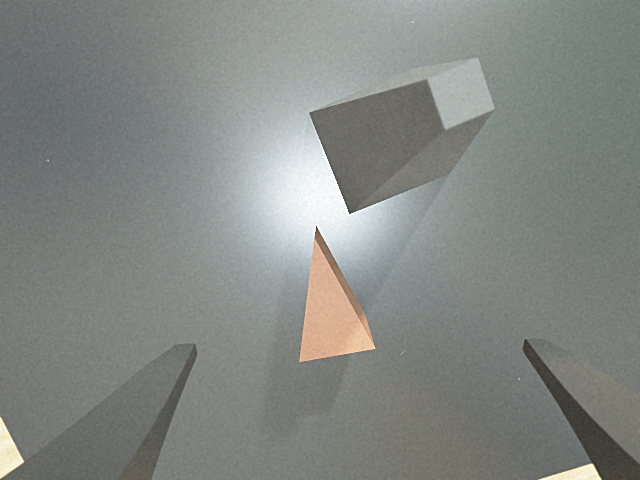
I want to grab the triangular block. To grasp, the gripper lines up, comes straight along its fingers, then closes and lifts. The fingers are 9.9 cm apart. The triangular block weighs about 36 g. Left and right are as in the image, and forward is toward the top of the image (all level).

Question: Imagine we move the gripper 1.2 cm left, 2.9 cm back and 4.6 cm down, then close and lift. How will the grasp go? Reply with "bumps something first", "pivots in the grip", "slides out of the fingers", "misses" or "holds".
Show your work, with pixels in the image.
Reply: Open fingertips: (206, 366) and (436, 363)
Their height above the table: 4.9 cm
Way in: clear.
Between the pads: nothing. They close 0.4 cm short of it.
Answer: misses

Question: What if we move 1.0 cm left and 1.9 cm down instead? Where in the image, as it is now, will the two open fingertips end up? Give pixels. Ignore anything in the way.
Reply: (186, 324) and (468, 320)

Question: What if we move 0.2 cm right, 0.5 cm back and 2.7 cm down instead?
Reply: (226, 330) and (491, 327)
